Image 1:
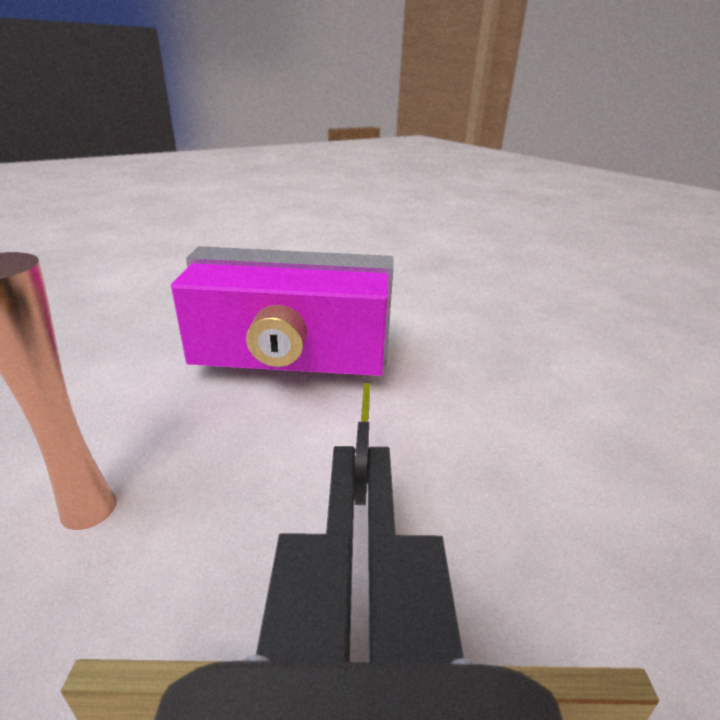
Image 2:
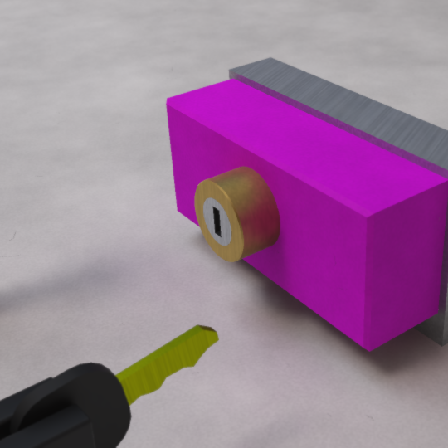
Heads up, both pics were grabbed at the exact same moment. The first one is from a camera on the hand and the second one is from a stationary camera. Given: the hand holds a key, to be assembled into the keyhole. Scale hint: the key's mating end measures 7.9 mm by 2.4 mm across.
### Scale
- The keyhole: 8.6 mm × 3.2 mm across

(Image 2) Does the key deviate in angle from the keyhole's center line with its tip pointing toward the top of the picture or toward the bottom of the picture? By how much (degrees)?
Up, 6°
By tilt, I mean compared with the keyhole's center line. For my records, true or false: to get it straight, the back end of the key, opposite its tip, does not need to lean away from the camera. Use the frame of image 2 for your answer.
True
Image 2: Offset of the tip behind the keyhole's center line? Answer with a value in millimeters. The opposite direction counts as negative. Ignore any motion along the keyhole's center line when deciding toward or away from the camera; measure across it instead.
-31.9
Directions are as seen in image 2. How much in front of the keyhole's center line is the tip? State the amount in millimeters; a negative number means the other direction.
31.9
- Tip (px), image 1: (367, 385)
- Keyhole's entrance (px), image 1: (274, 343)
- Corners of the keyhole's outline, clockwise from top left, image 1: (269, 334), (277, 334), (278, 352), (271, 352)
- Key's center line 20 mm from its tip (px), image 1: (364, 426)
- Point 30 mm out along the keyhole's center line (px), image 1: (256, 384)
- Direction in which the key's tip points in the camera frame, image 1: [0.06, -0.64, 0.76]
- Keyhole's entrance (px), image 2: (217, 221)
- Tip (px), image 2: (215, 333)
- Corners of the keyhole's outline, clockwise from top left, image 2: (212, 205), (219, 210), (221, 237), (215, 233)
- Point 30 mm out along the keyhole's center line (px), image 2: (119, 261)
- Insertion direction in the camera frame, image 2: [0.80, -0.32, 0.51]
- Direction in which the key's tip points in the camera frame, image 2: [0.79, -0.44, 0.44]
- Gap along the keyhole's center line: 27.5 mm
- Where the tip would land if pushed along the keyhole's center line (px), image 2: (311, 286)
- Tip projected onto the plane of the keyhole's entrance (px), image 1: (370, 347)
